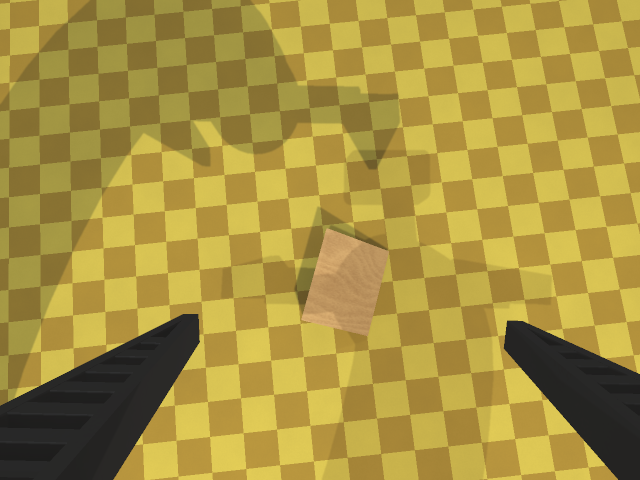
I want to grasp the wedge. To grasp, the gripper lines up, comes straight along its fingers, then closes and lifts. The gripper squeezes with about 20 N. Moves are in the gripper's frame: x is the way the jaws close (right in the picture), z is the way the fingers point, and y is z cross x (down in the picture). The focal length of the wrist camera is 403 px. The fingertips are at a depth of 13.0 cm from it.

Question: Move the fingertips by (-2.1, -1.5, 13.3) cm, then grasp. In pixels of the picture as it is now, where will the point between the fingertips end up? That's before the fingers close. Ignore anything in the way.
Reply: (305, 220)

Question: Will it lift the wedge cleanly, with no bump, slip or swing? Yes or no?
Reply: No

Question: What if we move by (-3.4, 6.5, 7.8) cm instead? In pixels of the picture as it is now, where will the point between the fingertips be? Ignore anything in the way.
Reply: (275, 380)

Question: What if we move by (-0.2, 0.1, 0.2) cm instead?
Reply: (346, 332)

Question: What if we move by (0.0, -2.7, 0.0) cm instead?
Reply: (354, 251)

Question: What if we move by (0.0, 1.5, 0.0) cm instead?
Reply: (350, 372)

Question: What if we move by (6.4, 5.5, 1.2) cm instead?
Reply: (513, 455)

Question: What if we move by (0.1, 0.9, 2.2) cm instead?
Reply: (349, 329)

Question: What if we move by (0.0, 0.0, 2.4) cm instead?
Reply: (347, 303)

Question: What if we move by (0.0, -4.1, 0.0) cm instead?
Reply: (356, 204)
